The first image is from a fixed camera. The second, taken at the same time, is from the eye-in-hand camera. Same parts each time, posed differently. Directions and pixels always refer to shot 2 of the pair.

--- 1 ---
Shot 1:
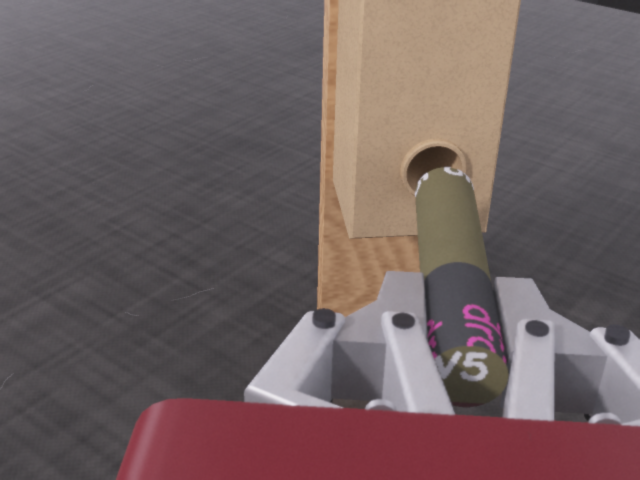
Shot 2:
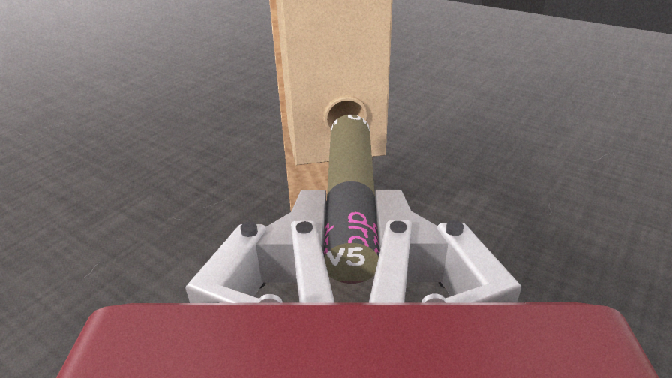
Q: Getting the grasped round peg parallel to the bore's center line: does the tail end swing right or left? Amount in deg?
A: Right, 10 degrees
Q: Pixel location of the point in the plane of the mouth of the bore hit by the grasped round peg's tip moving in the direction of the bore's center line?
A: [343, 115]
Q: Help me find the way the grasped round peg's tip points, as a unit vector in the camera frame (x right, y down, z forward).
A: [0.02, -0.59, 0.81]

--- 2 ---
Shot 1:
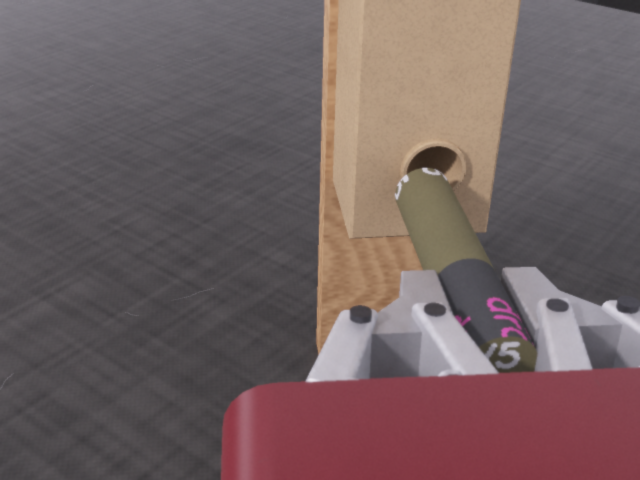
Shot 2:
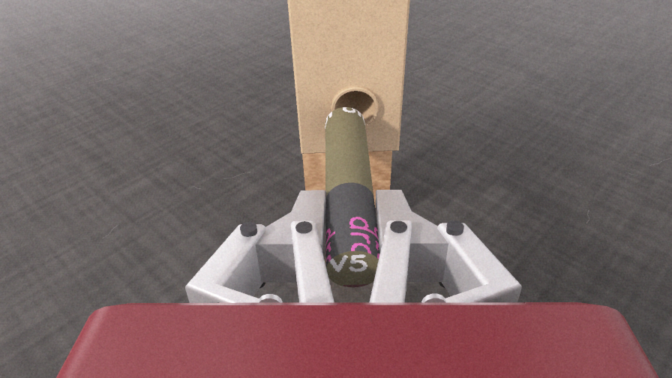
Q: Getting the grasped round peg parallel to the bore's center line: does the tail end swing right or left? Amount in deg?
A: 0 degrees
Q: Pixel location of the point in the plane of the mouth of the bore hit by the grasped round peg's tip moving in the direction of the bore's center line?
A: [344, 118]
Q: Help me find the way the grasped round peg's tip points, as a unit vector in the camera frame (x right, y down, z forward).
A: [-0.02, -0.65, 0.76]

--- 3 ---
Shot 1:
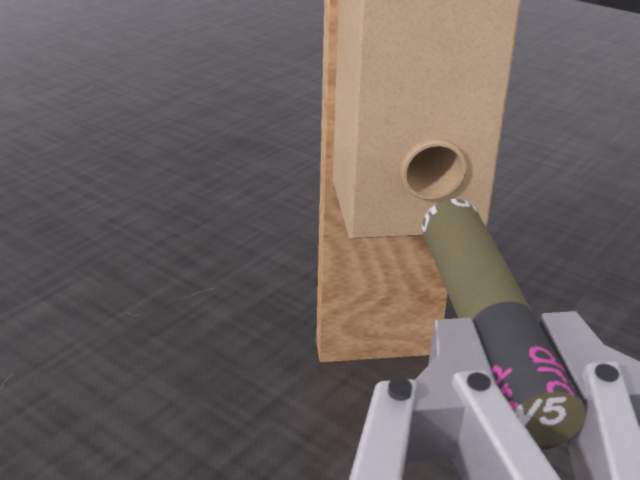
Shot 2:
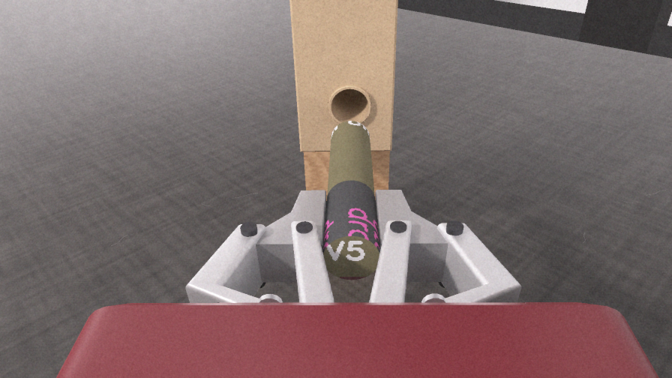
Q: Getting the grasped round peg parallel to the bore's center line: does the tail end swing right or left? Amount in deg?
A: 0 degrees
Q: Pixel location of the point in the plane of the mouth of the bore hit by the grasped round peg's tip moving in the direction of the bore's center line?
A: [350, 118]
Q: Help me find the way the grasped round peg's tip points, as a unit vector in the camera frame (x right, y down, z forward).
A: [0.02, -0.53, 0.85]

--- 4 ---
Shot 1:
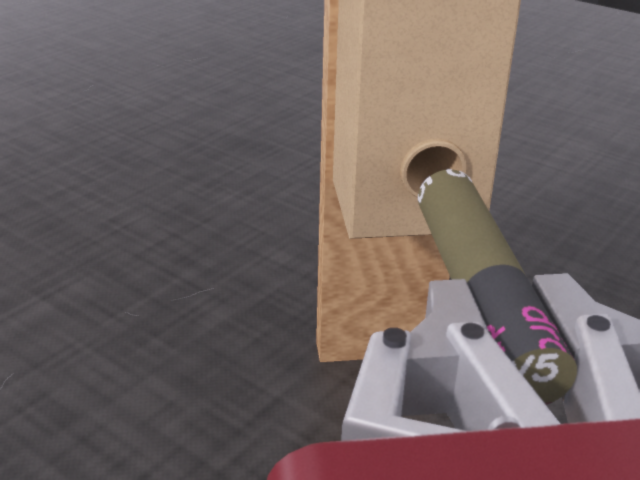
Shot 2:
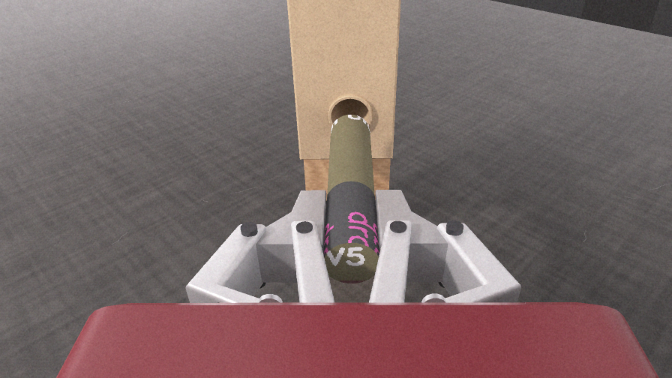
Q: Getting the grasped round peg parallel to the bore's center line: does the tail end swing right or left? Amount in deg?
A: 0 degrees
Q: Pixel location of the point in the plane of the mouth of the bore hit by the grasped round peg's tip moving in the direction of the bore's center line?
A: [350, 116]
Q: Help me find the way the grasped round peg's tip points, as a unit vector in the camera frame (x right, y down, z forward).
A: [0.02, -0.59, 0.81]

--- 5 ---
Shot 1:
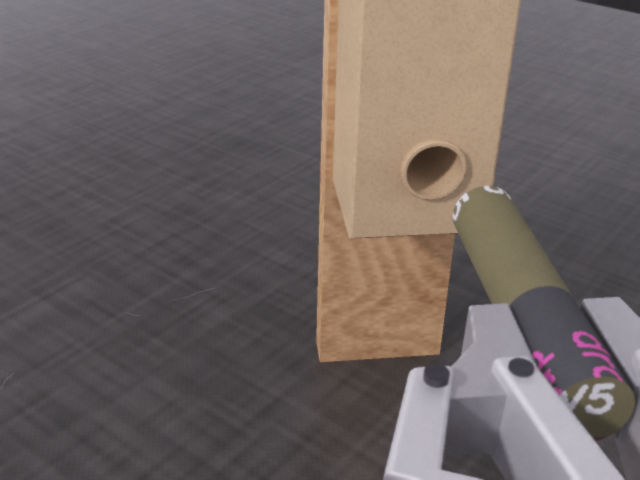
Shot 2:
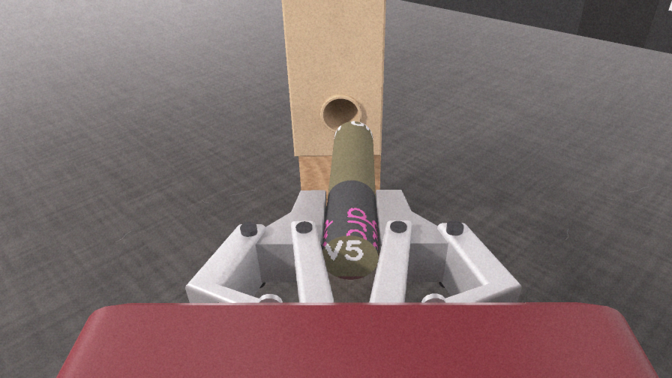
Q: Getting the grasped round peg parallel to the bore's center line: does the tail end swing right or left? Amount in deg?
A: Right, 1 degree
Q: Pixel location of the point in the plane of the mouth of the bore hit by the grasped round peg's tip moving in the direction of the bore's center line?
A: [353, 109]
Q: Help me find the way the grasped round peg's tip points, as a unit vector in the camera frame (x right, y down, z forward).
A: [0.04, -0.53, 0.85]

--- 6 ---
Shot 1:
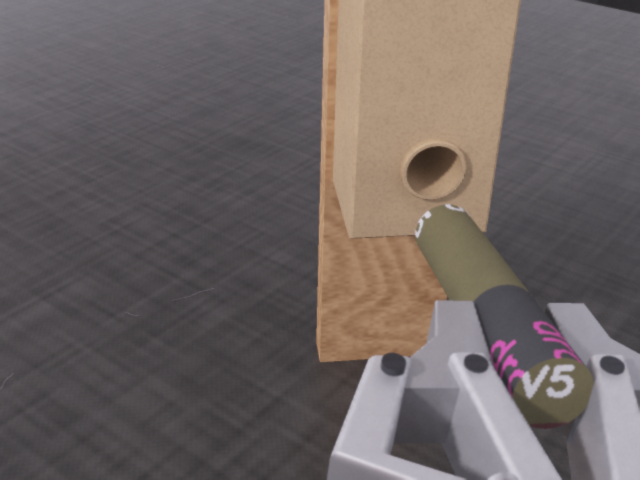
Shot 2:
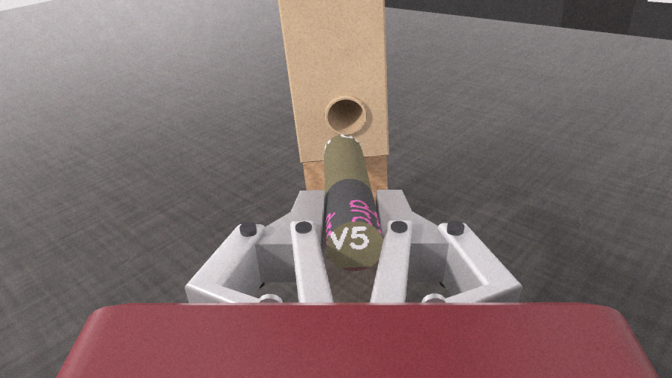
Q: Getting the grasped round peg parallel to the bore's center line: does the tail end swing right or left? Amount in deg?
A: Left, 1 degree
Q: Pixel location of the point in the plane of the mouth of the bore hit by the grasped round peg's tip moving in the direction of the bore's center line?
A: [340, 127]
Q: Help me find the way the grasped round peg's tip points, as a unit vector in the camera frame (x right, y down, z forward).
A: [-0.03, -0.41, 0.91]
